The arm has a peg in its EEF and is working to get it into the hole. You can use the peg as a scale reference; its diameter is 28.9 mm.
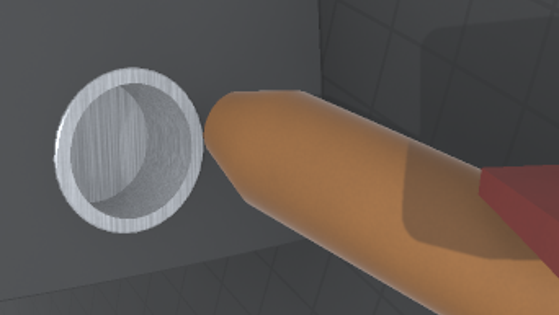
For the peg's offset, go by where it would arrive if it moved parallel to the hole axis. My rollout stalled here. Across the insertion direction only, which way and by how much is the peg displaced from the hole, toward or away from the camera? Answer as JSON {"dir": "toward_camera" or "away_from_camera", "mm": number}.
{"dir": "away_from_camera", "mm": 21.6}
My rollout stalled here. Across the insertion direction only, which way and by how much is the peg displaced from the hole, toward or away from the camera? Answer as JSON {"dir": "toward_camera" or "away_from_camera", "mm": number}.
{"dir": "away_from_camera", "mm": 21.6}
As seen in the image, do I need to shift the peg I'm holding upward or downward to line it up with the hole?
downward
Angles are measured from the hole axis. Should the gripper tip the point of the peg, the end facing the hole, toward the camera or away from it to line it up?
Away from it
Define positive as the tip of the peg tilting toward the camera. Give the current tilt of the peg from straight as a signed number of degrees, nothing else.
15
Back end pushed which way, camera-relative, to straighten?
Toward the camera.
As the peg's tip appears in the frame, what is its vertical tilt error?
Tip tilted up
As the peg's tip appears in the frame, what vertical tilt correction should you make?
Tip tilted down
